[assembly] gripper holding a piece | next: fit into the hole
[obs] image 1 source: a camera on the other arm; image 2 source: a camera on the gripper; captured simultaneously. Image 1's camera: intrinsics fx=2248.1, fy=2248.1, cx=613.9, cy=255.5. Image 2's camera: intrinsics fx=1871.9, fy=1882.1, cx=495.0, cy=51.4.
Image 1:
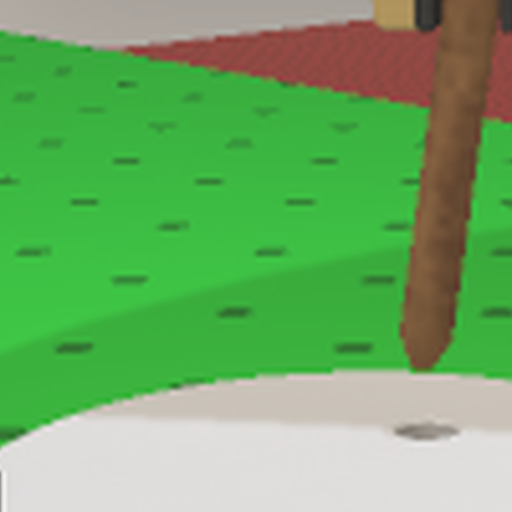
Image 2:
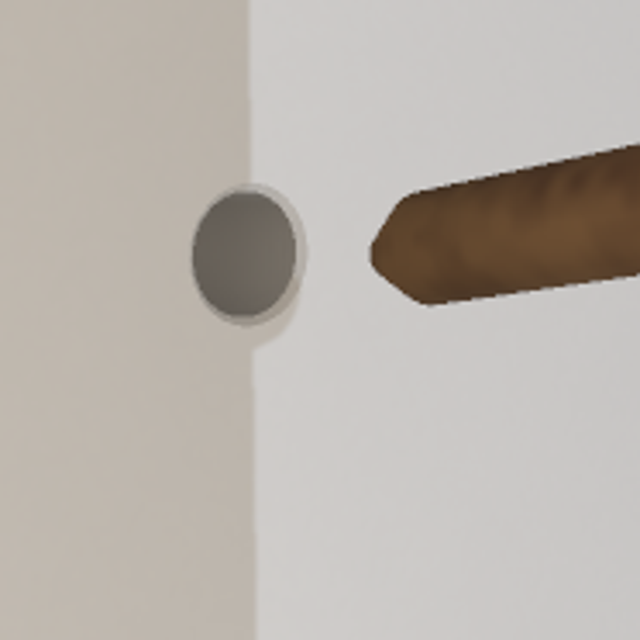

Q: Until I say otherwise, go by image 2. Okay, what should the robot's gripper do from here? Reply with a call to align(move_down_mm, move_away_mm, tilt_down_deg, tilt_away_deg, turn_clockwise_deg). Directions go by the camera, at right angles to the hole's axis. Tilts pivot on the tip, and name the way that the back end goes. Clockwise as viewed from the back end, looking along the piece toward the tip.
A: align(0.4, -3.4, 8, 1, 0)
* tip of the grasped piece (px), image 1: (421, 368)
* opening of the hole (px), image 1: (427, 428)
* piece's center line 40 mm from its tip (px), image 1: (466, 42)
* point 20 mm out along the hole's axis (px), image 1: (425, 270)
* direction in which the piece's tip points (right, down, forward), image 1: [-0.15, 0.96, 0.24]
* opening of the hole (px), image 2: (250, 254)
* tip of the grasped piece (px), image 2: (385, 255)
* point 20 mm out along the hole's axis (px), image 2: (469, 268)
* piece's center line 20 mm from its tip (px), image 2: (631, 211)
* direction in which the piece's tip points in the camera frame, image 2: [-0.66, 0.19, 0.72]
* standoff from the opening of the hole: 8.8 mm
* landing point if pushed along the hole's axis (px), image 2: (296, 250)
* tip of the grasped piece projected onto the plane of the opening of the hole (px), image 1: (422, 437)
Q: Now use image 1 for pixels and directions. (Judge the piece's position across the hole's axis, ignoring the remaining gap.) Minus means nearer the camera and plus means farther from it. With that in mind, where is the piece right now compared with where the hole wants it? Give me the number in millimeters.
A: -3.4 mm
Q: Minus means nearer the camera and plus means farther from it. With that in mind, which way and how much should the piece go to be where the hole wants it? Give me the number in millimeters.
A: +3.4 mm
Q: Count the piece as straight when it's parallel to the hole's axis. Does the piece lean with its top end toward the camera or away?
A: toward
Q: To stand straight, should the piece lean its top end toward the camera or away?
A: away
